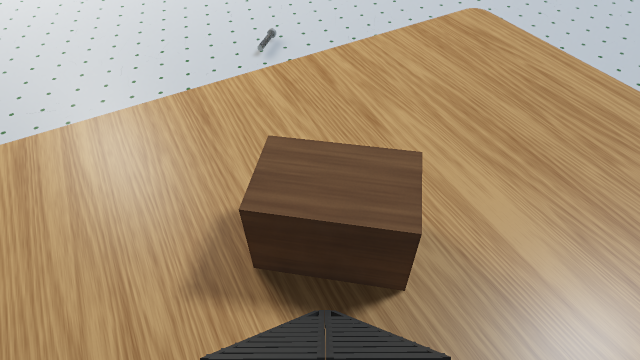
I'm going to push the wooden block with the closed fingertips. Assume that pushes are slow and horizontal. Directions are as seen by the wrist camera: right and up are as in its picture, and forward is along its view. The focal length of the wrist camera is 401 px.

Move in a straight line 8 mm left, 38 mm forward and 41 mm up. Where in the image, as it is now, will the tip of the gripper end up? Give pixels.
(308, 209)

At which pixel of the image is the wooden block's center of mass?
(335, 211)

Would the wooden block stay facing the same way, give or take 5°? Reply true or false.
false
